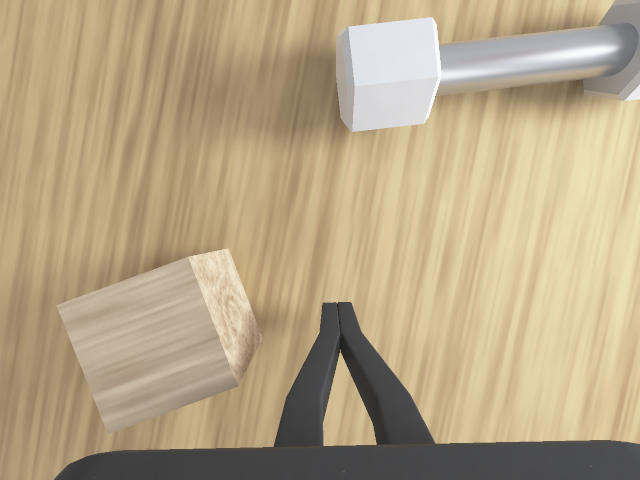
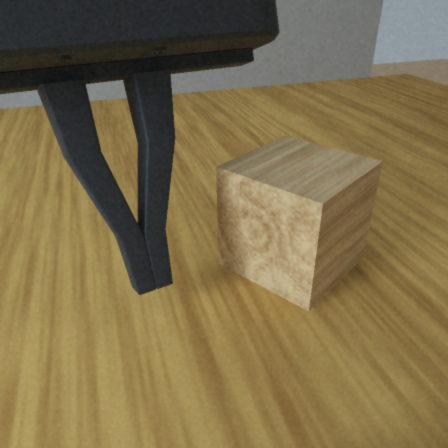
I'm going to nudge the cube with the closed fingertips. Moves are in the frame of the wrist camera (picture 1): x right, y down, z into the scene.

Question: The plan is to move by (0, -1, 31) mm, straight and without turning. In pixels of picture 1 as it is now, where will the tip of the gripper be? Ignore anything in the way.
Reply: (333, 299)

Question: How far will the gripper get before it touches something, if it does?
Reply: About 15 mm

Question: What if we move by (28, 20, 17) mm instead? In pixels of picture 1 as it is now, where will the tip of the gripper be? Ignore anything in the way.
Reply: (381, 338)

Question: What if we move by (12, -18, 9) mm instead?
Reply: (357, 277)

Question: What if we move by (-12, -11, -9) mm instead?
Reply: (314, 294)

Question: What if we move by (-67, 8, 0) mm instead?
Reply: (214, 326)
